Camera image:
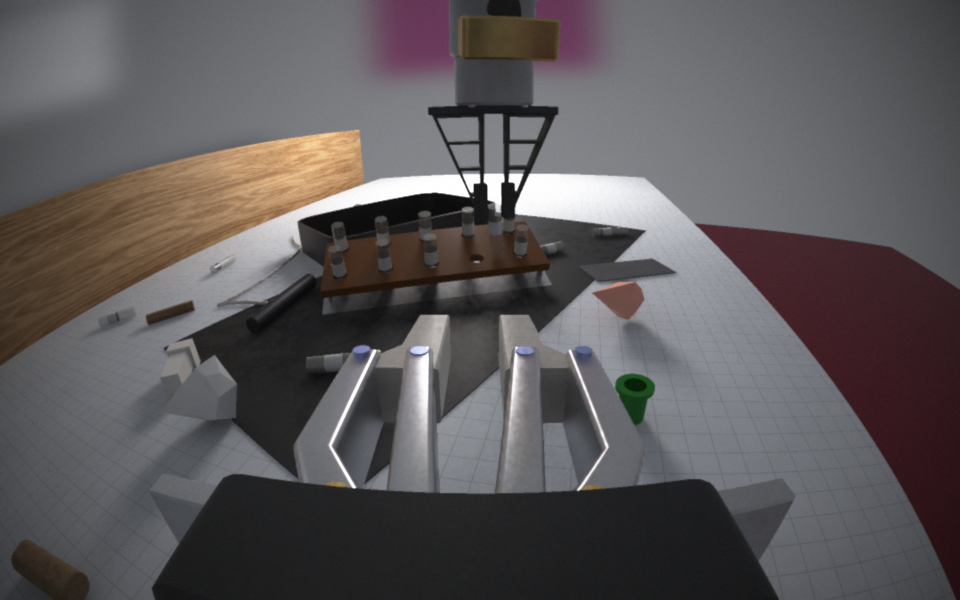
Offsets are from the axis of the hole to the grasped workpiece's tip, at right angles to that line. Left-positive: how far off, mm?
-16.1 mm

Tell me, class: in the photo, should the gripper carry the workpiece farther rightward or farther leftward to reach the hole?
It should carry it farther leftward.

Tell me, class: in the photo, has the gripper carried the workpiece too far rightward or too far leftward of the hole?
It has carried it too far rightward.

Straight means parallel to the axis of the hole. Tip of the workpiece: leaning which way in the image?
Right

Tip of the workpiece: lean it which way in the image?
Left

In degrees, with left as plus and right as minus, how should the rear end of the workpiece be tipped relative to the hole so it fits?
-6°

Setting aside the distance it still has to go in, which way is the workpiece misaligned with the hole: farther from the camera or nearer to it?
Farther

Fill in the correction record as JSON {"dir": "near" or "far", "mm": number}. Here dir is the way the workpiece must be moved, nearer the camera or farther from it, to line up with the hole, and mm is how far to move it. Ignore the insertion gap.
{"dir": "near", "mm": 2.5}

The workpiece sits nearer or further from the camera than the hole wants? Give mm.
Further, 2.5 mm.
